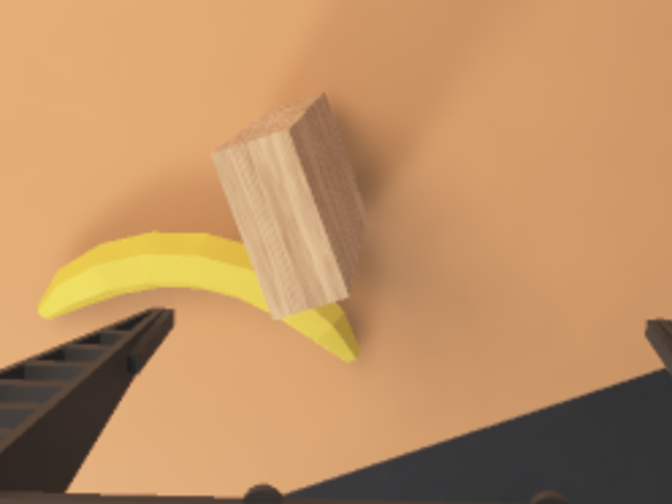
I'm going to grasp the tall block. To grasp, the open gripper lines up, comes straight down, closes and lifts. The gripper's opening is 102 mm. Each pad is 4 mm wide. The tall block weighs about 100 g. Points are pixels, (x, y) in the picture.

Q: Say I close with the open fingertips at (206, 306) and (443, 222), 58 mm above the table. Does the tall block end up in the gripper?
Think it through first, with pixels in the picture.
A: Way in: clear.
The fingers overlap it by 42 mm from their tips.
Width at the pads: 27 mm
Once gripped, the pads press on it head-on.
Weight: about 100 g
Center of mass: (302, 190), 31 mm horizontally from the middle of where it's gripped
The pads can hold that.
Answer: Yes.
